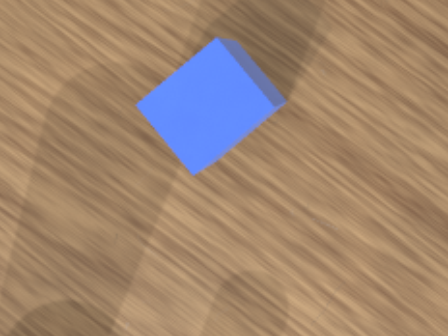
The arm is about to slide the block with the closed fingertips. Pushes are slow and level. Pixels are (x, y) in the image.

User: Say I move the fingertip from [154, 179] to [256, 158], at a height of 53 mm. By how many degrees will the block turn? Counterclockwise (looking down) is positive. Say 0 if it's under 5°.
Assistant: 45

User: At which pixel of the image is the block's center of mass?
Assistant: [216, 103]
